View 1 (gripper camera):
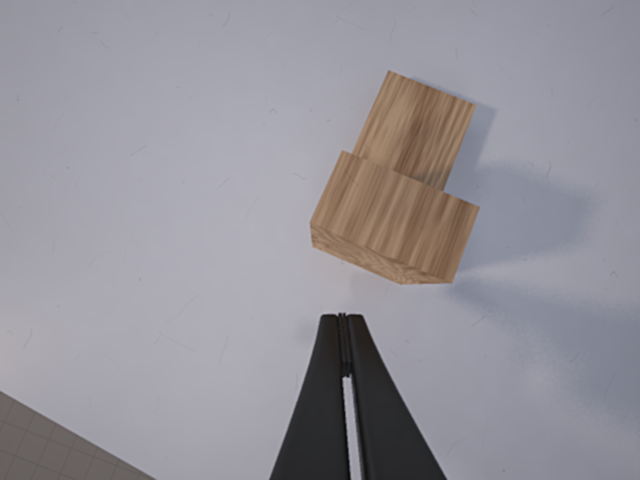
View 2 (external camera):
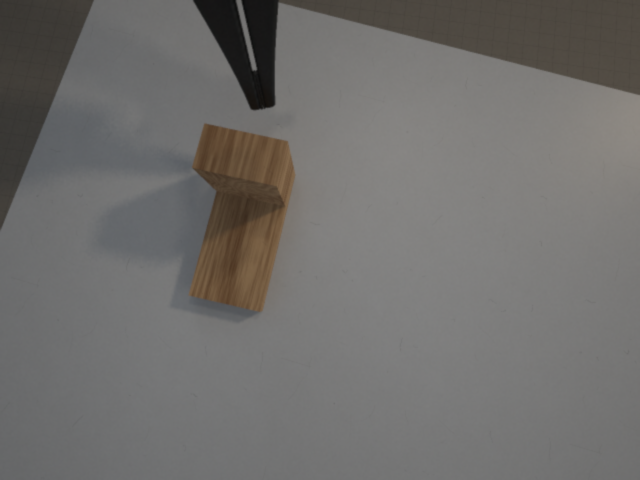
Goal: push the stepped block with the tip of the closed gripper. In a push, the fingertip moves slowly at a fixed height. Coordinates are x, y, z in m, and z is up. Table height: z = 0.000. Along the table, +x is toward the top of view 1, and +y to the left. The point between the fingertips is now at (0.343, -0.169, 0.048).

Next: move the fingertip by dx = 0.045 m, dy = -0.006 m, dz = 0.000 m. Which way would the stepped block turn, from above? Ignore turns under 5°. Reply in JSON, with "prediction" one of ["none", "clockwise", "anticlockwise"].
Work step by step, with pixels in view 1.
The push goes from (341, 320) to (354, 209).
In view 1, it goes mostly up.
The center of mass is at (387, 200). Projected to the push's height, it's at (400, 185).
The push's line passes left of the center of mass.
Pushing up, left of the center of mass, turns it clockwise.
Answer: {"prediction": "clockwise"}
